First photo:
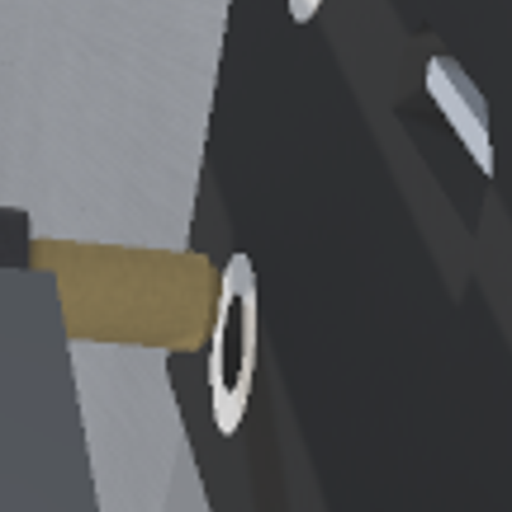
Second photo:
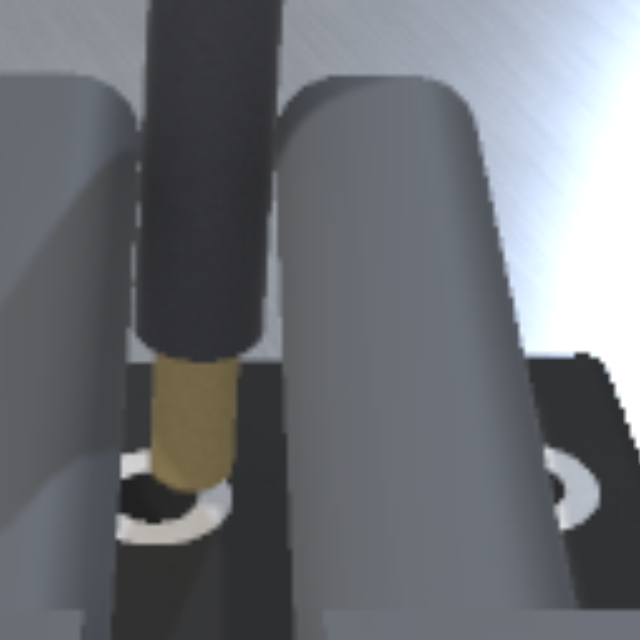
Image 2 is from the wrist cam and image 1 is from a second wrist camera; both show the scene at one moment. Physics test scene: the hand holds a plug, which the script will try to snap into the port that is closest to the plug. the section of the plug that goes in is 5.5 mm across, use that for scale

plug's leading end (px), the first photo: (213, 303)
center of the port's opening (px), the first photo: (233, 343)
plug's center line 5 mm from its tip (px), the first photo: (124, 295)
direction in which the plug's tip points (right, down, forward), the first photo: [0.99, 0.10, 0.08]
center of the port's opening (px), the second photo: (154, 497)
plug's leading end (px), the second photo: (190, 475)
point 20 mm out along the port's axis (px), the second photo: (161, 221)
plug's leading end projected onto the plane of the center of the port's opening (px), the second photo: (189, 496)
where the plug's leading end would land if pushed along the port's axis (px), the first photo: (240, 305)
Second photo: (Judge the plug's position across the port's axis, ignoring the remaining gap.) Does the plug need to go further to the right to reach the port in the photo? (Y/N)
N
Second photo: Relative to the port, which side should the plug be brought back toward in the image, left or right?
Left
